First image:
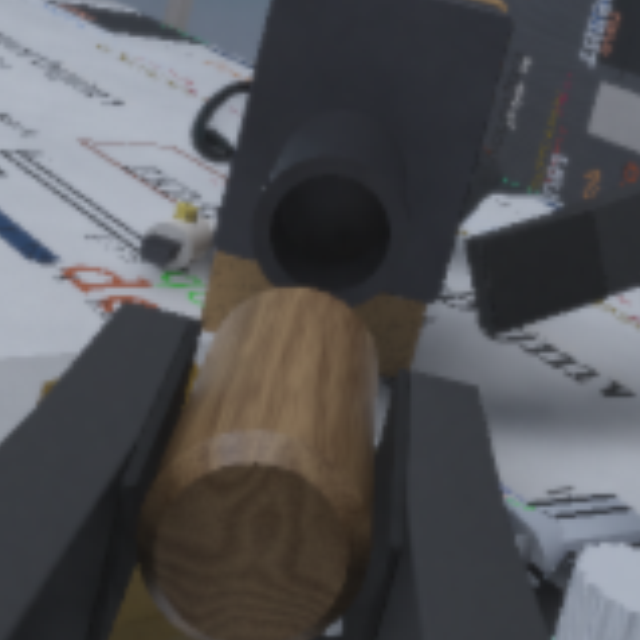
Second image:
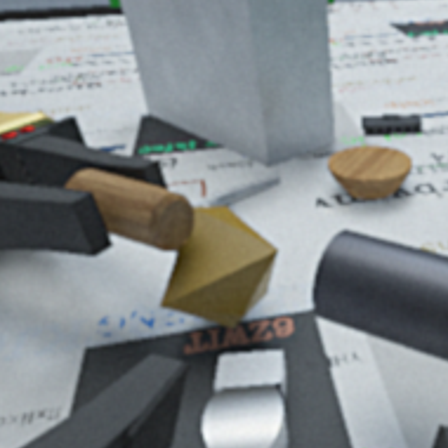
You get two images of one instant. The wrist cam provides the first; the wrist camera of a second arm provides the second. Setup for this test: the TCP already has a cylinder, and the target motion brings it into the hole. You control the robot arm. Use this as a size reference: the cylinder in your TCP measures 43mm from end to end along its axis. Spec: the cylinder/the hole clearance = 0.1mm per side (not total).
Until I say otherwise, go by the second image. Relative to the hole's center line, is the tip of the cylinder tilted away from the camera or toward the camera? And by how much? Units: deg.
0°
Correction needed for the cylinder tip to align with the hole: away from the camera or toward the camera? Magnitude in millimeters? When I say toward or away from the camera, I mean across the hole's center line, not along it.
toward, 1 mm
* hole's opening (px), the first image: (330, 233)
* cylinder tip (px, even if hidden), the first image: (294, 363)
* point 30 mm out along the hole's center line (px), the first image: (318, 289)
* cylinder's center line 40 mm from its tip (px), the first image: (255, 537)
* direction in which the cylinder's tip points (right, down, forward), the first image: [-0.03, -0.11, 0.99]
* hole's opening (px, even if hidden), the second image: (337, 274)
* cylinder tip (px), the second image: (177, 224)
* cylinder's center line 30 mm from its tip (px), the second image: (111, 204)
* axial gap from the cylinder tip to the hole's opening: 60 mm
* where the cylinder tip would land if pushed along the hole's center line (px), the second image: (339, 272)
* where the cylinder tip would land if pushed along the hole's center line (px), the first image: (324, 230)
